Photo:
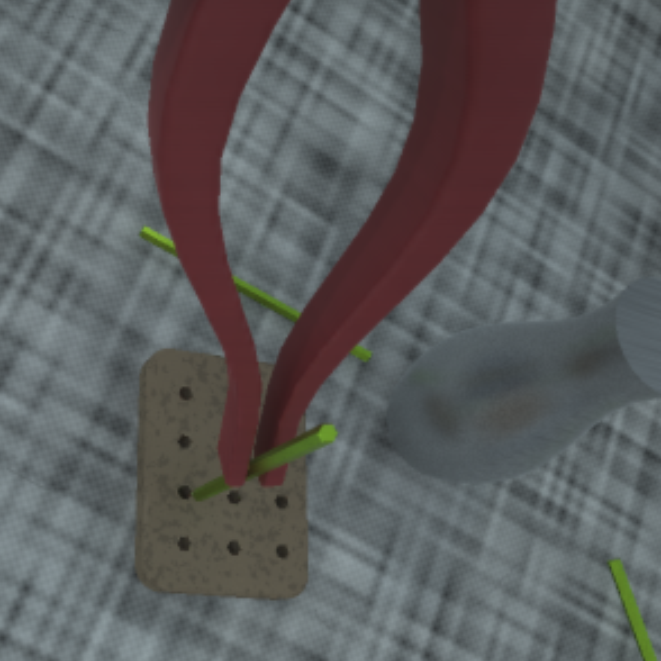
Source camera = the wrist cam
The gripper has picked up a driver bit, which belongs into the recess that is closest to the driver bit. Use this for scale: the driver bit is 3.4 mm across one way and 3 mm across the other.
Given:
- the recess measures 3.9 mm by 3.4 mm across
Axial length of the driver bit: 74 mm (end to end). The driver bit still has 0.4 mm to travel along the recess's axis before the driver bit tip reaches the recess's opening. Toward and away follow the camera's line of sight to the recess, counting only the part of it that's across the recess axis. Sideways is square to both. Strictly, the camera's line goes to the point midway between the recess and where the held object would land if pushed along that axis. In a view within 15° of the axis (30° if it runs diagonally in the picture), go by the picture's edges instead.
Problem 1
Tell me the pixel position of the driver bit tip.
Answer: (198, 495)
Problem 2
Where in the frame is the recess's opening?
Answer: (185, 491)
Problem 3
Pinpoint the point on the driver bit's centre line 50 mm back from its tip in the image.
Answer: (271, 460)
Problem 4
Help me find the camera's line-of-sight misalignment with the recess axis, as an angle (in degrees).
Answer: 26°
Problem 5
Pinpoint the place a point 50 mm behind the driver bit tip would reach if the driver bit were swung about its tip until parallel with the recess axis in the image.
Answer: (310, 446)
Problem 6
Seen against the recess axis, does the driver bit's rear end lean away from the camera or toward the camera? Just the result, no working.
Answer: Toward
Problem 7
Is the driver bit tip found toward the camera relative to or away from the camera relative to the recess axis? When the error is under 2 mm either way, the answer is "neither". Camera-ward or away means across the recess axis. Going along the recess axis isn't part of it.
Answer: Away
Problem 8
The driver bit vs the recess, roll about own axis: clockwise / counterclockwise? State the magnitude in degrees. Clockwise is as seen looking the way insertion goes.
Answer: Can't tell exactly from this view: somewhere between 32° clockwise and 10° counterclockwise. A closer look or another angle would help.
